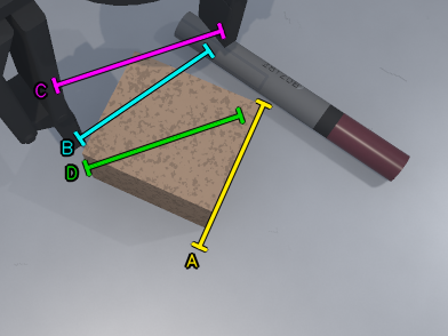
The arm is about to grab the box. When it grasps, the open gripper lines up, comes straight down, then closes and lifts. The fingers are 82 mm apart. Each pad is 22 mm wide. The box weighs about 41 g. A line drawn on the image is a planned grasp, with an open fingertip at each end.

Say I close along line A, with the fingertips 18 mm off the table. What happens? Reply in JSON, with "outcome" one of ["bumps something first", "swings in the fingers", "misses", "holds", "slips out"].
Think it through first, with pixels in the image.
Open fingertips: (199, 246) and (263, 103)
Way in: clear.
The fingers overlap it by 25 mm from their tips.
Width at the pads: 56 mm
Once gripped, the pads press on it head-on.
Weight: about 41 g
Center of mass: (172, 143), 31 mm horizontally from the middle of where it's gripped
The pads can hold that.
Answer: {"outcome": "holds"}
